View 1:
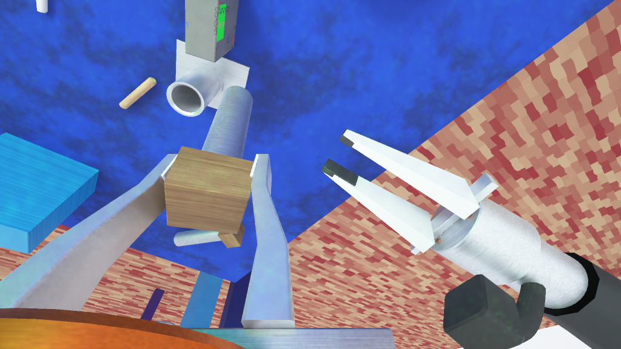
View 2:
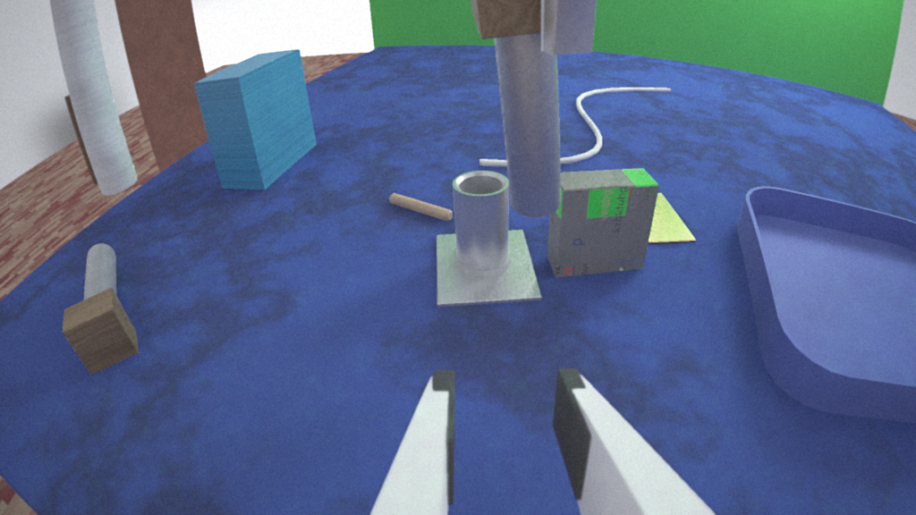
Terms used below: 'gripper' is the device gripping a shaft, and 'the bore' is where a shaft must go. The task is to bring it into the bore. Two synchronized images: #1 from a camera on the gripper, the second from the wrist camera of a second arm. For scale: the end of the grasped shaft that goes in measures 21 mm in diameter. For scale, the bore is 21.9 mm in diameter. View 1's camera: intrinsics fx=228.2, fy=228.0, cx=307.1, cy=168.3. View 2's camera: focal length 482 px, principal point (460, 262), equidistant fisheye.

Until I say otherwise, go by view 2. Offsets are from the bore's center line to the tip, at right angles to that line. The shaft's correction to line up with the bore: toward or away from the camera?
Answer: Away

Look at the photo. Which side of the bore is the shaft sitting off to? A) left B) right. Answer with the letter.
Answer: B

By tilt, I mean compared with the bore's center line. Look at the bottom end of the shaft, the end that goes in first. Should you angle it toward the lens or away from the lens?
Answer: toward

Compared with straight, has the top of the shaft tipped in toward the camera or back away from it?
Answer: It has tipped 7.0 degrees in toward the camera.

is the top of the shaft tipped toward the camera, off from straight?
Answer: yes

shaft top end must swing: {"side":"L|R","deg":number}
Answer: {"side":"R","deg":4.5}

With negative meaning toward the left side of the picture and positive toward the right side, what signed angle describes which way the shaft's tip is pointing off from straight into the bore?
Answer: +4.5°
